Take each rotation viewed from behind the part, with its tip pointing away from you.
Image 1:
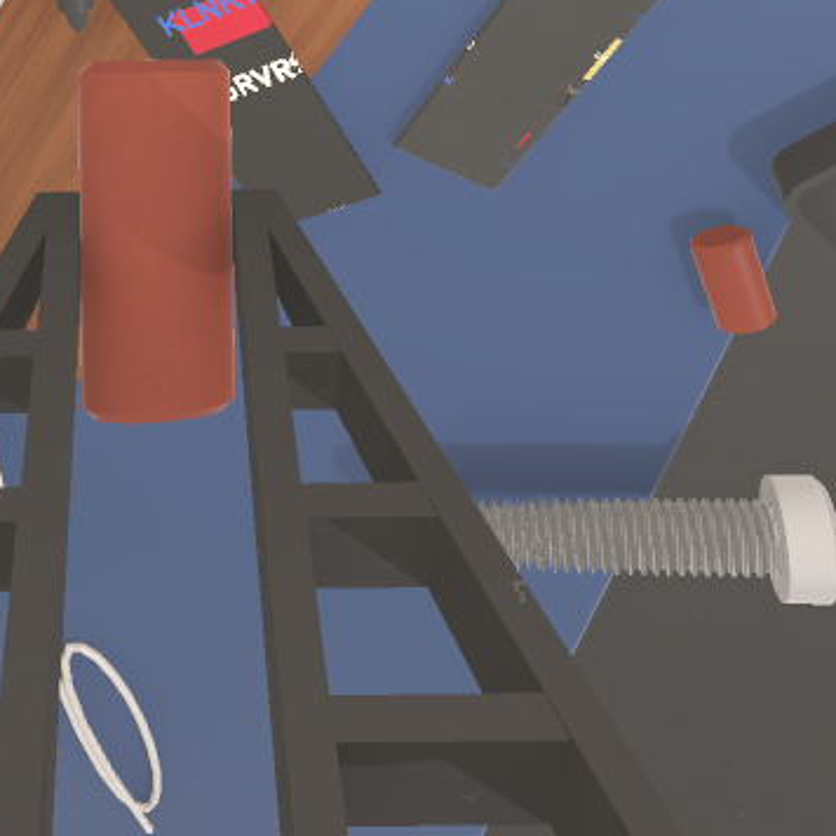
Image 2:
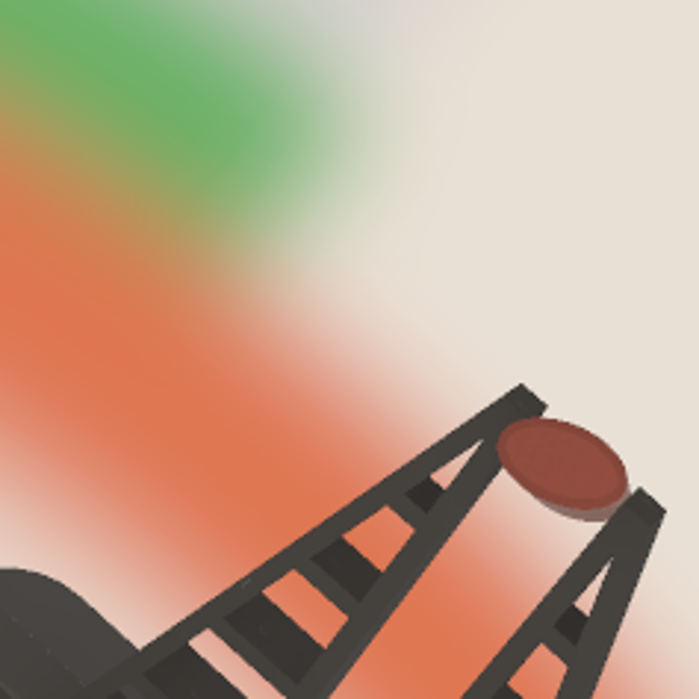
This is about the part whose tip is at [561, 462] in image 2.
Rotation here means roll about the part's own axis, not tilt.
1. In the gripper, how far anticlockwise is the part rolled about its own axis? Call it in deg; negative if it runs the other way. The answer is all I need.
-18
